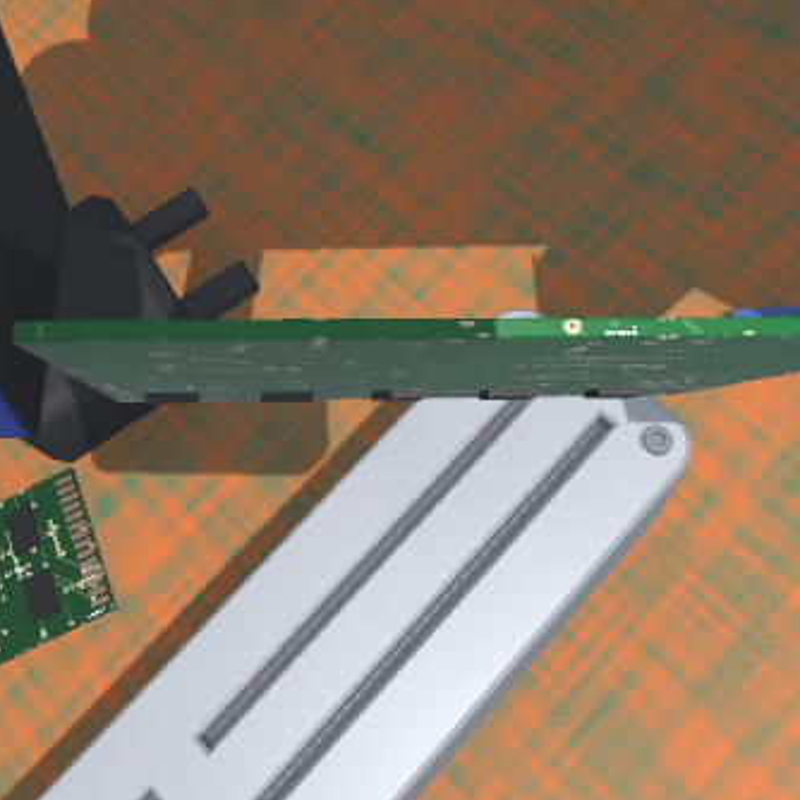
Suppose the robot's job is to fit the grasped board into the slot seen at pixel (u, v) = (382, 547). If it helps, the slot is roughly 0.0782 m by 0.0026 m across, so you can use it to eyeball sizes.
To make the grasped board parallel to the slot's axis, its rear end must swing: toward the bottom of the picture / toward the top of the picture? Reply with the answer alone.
up
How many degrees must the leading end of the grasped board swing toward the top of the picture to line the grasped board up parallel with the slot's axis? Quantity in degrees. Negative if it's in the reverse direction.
-15
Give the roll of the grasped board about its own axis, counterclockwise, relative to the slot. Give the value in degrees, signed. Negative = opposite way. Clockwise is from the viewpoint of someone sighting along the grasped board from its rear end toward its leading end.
-45
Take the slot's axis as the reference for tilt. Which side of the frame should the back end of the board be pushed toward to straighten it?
Left
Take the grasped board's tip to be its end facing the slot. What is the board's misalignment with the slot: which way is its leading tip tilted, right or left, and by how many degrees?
Left, 15 degrees
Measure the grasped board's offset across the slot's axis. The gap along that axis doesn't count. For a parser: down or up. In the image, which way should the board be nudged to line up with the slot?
down
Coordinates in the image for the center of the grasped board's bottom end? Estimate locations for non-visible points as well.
(403, 392)
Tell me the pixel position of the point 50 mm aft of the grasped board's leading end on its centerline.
(489, 349)
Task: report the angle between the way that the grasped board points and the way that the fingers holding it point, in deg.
17°
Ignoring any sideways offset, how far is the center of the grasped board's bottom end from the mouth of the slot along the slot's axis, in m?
Hard to tell from nearly end-on: probably 0.0130 to 0.0300 m. A look from the side would settle it.
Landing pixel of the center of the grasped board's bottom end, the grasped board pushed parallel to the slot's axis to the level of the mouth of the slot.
(421, 447)
